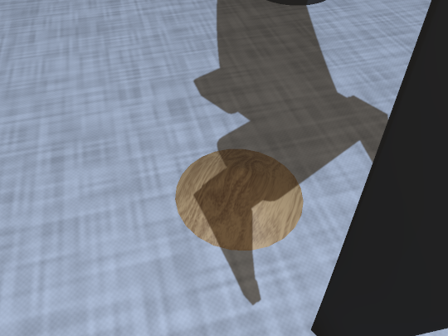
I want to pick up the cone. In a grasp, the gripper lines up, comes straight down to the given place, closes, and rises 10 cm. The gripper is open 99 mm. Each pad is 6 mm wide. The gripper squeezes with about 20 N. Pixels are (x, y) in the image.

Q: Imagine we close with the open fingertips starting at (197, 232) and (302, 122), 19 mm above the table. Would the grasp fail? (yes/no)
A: yes
